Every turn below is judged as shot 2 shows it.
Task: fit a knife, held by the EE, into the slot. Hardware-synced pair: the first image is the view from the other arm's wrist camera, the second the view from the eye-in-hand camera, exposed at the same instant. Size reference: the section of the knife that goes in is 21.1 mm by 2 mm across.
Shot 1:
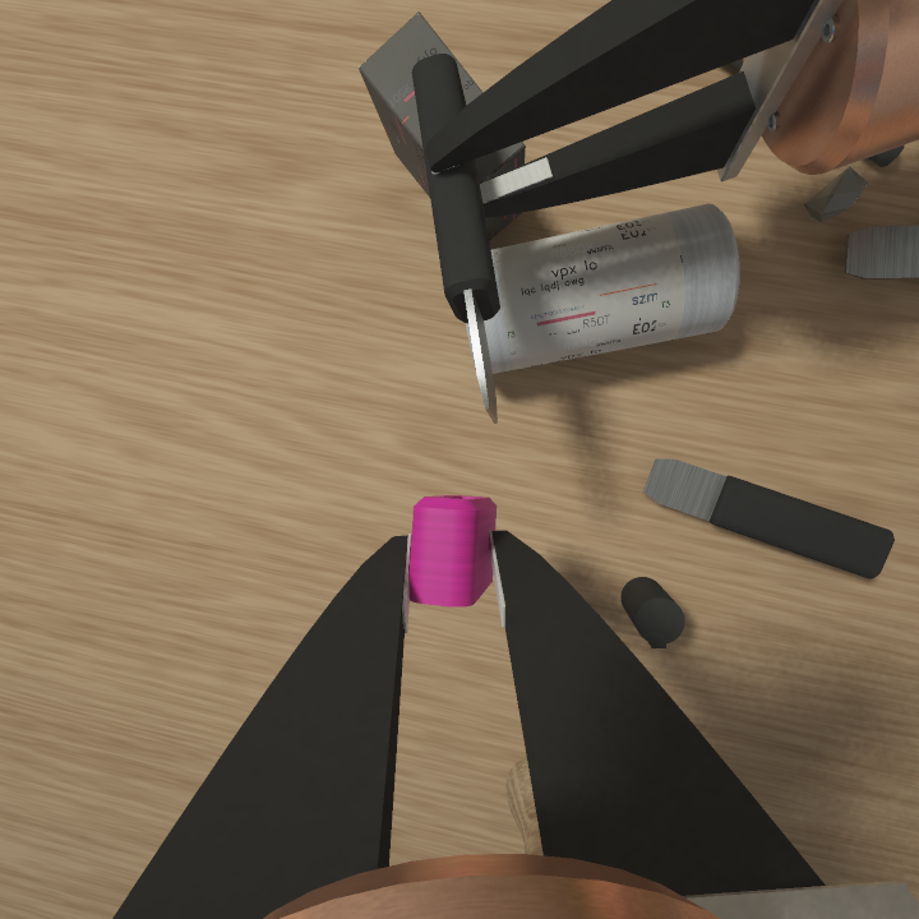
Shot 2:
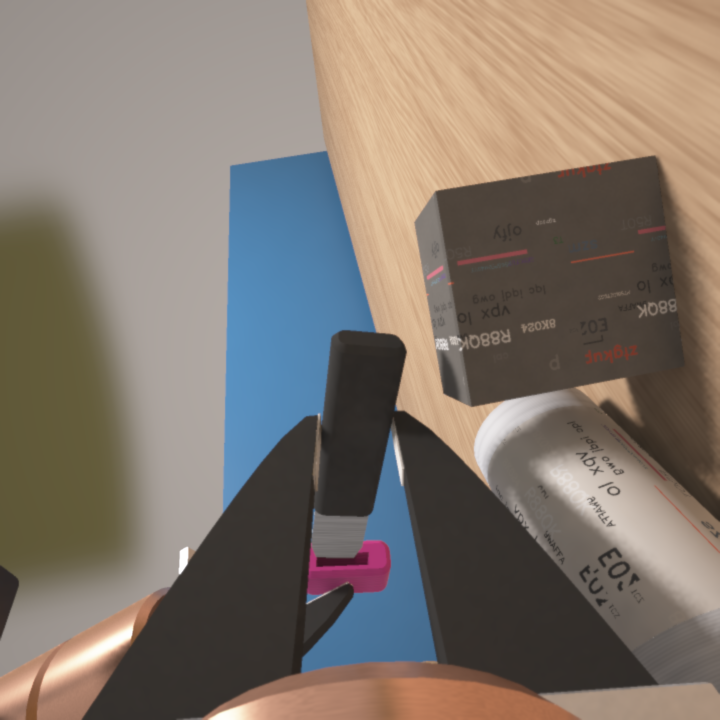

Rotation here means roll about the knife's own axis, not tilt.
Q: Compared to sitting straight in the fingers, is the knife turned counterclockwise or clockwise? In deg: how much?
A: 2° counterclockwise
